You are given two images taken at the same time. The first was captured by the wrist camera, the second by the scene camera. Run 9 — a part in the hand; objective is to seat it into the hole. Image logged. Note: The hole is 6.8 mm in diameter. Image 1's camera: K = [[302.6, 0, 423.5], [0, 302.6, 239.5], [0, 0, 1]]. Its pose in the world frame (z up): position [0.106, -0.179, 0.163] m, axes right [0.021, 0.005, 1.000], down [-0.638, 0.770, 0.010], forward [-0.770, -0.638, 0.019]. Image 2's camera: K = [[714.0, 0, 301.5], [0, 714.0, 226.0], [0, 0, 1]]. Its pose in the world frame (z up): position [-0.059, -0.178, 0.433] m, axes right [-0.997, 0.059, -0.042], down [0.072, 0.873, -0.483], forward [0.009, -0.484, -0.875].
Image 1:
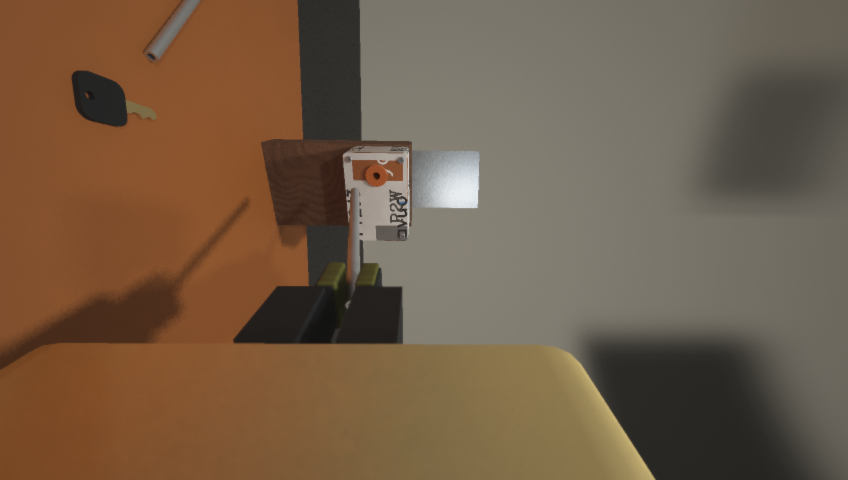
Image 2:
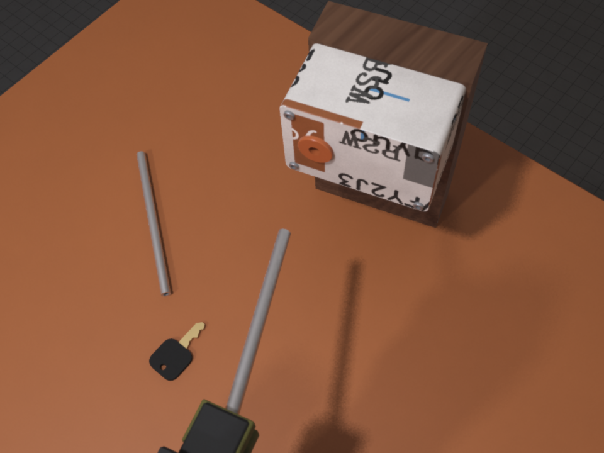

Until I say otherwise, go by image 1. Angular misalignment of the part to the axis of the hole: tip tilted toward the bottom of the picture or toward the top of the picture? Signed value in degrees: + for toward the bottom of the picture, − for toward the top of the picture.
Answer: -10.5

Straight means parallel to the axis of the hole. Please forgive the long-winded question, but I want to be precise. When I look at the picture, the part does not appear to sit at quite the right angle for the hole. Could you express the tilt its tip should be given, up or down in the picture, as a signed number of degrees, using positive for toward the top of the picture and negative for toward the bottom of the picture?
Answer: -10.5°

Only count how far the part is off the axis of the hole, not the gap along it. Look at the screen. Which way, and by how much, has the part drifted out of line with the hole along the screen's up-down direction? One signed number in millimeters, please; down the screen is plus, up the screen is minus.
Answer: +1.5 mm

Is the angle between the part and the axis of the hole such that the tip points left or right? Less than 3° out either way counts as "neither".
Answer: left

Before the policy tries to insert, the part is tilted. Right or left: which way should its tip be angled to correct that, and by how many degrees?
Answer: Right, 9.3 degrees

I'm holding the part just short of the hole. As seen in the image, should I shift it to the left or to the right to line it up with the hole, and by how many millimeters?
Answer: To the right, 10.1 mm

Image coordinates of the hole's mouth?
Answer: (376,176)

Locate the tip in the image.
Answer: (354,191)

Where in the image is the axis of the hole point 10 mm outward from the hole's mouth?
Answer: (374,178)

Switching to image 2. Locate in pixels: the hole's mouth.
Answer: (314,151)

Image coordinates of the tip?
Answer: (284,232)

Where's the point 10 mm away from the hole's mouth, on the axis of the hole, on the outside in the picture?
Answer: (307,166)

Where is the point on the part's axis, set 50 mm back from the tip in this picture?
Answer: (260,315)

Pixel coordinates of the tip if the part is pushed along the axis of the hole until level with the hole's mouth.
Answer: (317,163)

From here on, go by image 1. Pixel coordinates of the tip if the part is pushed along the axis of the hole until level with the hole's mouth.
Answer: (364,177)
